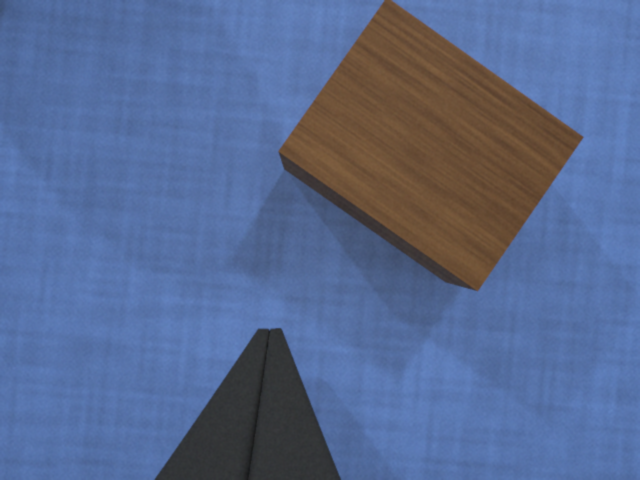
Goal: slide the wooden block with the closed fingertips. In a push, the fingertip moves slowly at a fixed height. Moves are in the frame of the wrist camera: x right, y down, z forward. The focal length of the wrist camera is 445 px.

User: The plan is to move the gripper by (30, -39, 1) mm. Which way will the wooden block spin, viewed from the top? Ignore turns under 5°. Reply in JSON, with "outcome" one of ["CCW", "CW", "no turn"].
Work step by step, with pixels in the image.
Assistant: The push goes from (270, 345) to (386, 194).
In the image, it goes mostly up.
The center of mass is at (419, 154). Projected to the push's height, it's at (414, 158).
The push's line passes through the center of mass.
Pushing up, through the center of mass, slides it with almost no turn.
Answer: {"outcome": "no turn"}
